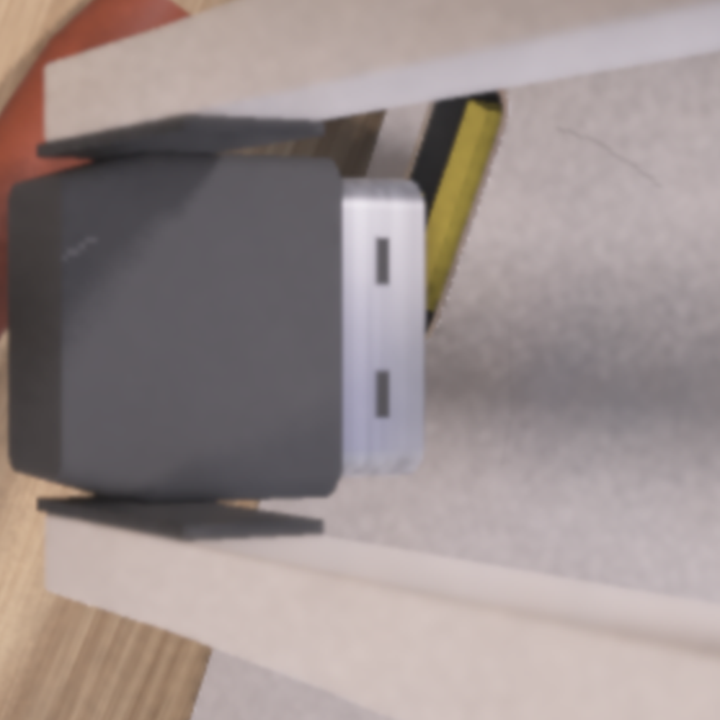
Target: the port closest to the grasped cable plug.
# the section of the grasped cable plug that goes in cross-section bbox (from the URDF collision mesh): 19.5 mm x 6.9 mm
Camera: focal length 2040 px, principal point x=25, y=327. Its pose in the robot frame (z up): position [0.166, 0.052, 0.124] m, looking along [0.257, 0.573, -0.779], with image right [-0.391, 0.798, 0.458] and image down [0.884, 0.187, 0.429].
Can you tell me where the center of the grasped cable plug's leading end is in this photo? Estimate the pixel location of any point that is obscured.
x=396, y=327
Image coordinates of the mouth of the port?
x=435, y=206
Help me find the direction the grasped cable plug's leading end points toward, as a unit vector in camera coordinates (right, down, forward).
[0.92, 0.00, 0.40]
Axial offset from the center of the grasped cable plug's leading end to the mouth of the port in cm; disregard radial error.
1.03 cm
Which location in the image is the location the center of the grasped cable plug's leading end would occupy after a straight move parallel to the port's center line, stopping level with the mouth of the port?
x=509, y=331
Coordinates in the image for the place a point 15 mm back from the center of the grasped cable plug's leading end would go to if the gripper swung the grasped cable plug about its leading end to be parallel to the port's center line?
x=215, y=321
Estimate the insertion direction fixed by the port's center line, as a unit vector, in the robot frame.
[-0.18, 0.98, 0.00]
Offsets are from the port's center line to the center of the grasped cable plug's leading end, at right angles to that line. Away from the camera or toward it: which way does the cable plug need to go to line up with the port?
away
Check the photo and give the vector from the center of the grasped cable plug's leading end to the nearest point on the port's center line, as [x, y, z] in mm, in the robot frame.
[-4.8, -0.9, -10.8]
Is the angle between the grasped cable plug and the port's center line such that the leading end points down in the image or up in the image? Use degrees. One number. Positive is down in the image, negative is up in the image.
-2
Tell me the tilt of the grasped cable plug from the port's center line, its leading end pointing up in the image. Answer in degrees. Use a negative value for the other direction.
2
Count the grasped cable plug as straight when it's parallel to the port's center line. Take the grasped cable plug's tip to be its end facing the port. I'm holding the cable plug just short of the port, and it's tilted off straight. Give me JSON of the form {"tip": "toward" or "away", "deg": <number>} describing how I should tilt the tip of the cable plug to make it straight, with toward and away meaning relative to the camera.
{"tip": "away", "deg": 7}
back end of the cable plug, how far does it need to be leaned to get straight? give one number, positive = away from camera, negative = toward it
-7°
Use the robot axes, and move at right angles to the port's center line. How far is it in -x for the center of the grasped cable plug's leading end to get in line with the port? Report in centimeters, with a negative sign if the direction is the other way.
0.48
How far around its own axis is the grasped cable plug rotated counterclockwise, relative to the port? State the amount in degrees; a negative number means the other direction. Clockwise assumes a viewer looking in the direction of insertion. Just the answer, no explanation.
25
